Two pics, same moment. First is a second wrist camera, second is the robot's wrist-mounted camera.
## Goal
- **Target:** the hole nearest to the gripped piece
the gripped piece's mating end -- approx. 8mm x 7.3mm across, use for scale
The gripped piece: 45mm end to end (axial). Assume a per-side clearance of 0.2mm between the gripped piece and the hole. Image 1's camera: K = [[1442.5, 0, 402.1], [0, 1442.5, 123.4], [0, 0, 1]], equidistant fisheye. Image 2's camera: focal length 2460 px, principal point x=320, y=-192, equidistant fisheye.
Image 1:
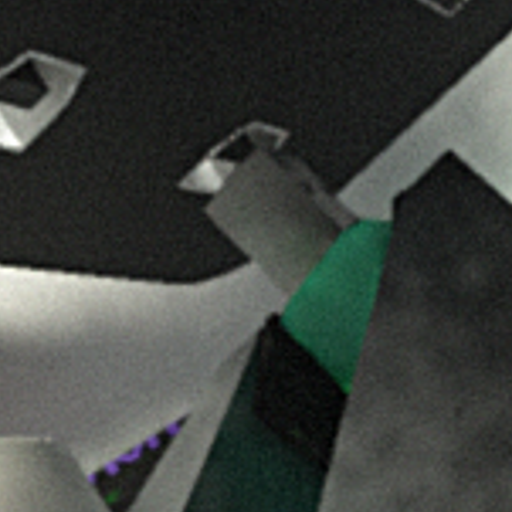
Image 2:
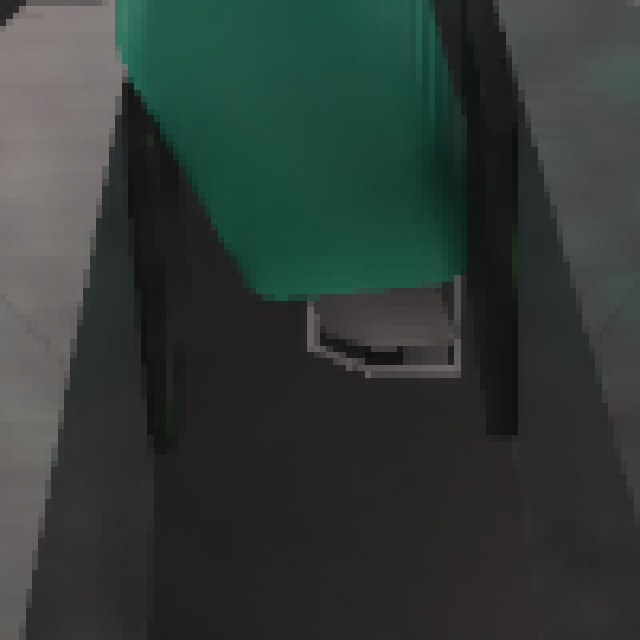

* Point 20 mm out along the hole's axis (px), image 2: x=388, y=157
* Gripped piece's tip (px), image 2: x=388, y=282
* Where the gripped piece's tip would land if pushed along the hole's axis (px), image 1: x=236, y=160
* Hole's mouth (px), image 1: x=237, y=159
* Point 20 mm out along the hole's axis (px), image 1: x=366, y=335
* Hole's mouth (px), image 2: x=385, y=295
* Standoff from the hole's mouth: 2.3 mm
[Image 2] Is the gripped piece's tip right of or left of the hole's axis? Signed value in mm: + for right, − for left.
0.2
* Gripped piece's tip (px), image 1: x=250, y=179
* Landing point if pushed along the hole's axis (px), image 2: x=388, y=295
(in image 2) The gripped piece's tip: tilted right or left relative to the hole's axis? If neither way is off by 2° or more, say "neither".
Right
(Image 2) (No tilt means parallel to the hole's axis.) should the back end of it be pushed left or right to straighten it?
right
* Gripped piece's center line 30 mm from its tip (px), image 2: x=293, y=53
